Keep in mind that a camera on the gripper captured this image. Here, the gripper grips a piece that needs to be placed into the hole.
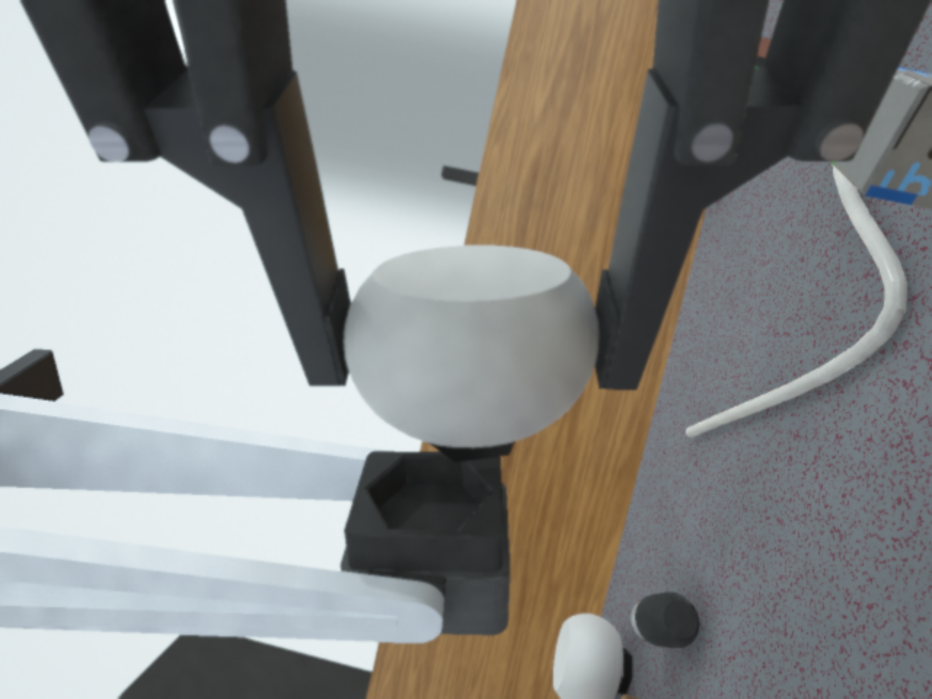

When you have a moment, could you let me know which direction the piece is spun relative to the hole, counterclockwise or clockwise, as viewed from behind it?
Counterclockwise
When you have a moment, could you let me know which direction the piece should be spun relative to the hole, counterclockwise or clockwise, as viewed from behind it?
Clockwise
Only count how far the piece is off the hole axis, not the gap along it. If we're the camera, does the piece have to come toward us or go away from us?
toward us
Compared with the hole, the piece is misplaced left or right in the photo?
Right
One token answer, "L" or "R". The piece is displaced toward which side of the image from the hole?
R
